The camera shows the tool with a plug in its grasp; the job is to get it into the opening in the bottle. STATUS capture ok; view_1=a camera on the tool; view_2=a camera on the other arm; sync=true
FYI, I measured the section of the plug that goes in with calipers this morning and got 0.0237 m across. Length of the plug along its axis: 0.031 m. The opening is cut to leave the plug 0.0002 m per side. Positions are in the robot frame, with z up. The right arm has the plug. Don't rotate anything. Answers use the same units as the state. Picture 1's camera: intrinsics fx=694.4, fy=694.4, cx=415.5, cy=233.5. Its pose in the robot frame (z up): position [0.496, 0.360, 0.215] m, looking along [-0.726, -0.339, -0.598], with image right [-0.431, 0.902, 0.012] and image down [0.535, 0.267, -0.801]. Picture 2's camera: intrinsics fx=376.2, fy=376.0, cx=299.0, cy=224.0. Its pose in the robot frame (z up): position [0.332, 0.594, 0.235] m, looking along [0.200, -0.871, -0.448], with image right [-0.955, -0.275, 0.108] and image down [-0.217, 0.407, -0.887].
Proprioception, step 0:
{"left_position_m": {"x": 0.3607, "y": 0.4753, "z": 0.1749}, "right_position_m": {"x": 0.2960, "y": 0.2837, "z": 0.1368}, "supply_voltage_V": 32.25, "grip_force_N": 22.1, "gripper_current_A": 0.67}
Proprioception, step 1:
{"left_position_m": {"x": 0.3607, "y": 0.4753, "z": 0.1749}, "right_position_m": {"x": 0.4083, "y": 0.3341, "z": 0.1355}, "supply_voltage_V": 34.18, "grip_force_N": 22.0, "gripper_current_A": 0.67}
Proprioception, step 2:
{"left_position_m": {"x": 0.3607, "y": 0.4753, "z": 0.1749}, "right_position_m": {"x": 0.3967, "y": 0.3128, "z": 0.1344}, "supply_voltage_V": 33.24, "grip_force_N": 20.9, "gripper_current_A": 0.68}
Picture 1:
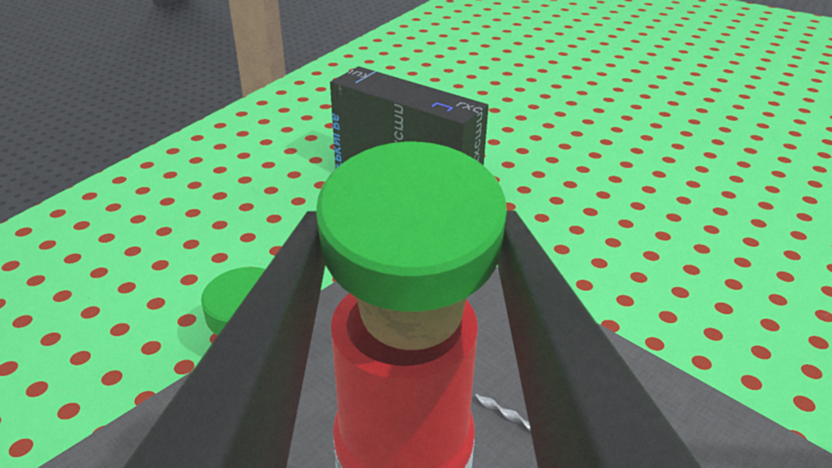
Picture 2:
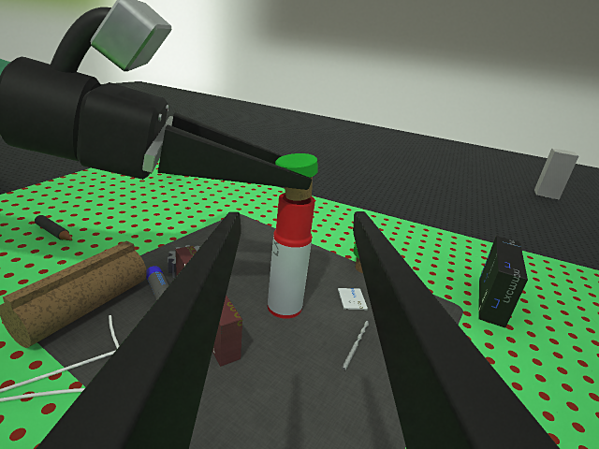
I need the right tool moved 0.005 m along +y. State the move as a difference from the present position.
{"x": 0.0000, "y": 0.0050, "z": 0.0000}
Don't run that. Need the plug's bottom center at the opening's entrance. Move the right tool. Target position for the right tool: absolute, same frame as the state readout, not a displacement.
{"x": 0.3981, "y": 0.3118, "z": 0.1306}
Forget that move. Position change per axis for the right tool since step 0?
{"x": 0.1007, "y": 0.0291, "z": -0.0024}
